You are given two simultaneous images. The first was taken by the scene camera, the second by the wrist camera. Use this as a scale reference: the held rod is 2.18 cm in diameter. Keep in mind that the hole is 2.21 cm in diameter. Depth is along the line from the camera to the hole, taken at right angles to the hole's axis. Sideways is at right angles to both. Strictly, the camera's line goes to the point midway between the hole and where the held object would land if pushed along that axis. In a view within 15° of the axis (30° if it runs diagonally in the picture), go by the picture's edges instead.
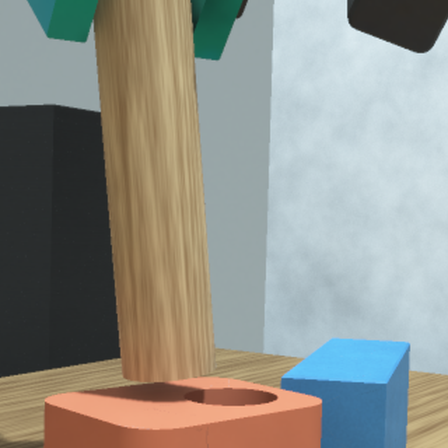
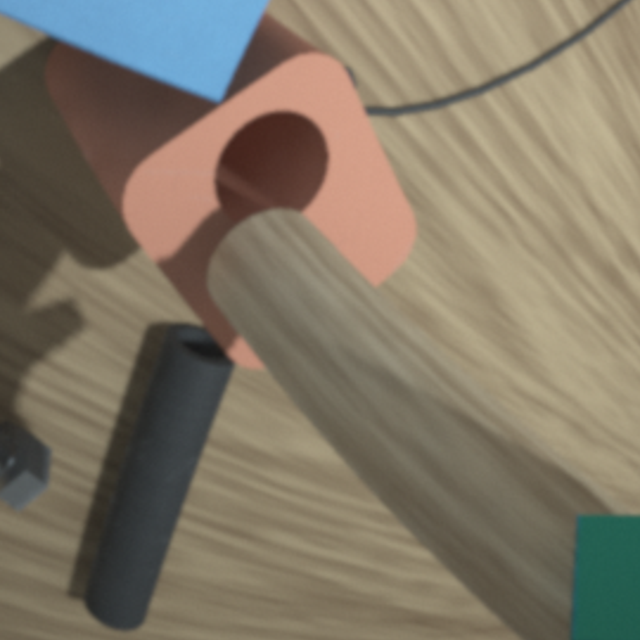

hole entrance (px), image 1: (231, 396)
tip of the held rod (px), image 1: (169, 370)
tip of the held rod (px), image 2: (264, 263)
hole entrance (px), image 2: (273, 171)
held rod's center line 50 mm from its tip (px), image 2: (456, 468)
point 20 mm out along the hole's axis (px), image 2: (333, 227)
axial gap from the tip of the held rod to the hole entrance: 5.6 mm
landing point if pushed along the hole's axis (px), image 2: (250, 247)
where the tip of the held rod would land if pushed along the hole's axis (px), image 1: (169, 394)
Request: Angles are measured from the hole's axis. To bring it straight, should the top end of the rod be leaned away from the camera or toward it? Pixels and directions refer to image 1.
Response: Lean it 3 degrees away from the camera.
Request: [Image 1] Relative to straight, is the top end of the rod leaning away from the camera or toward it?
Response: It leans 3 degrees toward the camera.
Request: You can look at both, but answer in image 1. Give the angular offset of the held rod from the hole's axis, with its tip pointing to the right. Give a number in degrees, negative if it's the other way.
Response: 6
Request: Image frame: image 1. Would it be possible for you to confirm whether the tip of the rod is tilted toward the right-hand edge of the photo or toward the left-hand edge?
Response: It is tilted toward the right-hand edge.
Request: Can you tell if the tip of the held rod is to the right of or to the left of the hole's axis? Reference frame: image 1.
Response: left
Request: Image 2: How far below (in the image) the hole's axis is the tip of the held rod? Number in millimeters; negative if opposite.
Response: 12.1
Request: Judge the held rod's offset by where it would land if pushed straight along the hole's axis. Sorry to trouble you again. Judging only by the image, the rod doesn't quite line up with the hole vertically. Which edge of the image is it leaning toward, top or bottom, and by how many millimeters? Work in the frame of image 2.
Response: Bottom, 12.1 mm
